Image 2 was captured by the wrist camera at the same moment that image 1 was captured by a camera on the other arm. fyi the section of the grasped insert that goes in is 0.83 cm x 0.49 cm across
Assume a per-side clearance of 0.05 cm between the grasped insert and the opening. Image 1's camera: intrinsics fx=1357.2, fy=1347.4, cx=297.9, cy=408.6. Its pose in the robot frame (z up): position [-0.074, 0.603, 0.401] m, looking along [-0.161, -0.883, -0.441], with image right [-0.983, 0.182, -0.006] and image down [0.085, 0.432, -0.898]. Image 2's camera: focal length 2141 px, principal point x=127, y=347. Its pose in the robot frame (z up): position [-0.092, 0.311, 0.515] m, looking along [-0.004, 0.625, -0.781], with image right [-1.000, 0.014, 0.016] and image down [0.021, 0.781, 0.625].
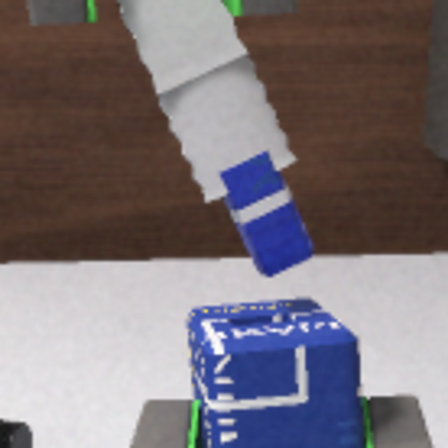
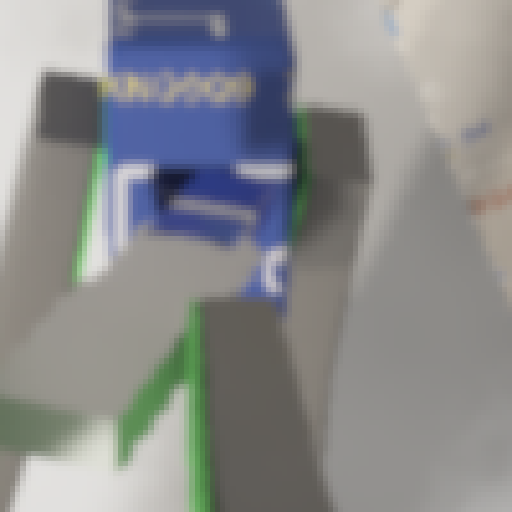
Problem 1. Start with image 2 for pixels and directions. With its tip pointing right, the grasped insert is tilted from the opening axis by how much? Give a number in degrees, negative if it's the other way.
21
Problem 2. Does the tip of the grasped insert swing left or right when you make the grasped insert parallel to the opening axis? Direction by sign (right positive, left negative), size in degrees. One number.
-21
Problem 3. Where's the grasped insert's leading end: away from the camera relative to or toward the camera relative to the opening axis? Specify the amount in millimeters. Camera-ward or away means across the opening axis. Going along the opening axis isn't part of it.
2.1 mm toward
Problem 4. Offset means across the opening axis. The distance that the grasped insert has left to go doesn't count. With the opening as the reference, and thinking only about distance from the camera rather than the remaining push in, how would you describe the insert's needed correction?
Further from the camera
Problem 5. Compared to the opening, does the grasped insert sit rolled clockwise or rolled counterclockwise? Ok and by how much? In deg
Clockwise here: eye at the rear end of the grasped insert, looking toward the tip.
1 degree clockwise
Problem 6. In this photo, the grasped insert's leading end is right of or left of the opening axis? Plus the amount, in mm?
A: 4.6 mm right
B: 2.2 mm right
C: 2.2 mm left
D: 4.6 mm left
A
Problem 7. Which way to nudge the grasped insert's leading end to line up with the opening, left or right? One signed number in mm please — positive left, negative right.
4.6
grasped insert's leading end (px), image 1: x=288, y=264
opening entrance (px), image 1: x=262, y=319
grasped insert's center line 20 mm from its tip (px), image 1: x=226, y=127
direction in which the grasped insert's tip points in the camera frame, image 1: [0.40, 0.86, 0.32]
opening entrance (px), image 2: x=194, y=192
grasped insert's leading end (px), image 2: x=239, y=194
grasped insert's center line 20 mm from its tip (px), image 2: x=171, y=280
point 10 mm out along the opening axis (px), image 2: x=196, y=229
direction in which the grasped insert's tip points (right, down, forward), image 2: [0.36, -0.46, 0.81]
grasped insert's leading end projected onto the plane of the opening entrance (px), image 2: x=236, y=169
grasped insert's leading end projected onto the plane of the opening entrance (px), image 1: x=292, y=314
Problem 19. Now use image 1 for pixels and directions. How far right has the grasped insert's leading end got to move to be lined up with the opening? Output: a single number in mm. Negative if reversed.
-4.0
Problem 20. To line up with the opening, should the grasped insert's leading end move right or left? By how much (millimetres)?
4.0 mm left
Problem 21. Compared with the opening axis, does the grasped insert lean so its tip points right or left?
right
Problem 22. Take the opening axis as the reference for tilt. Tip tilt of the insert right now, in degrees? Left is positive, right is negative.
-20°
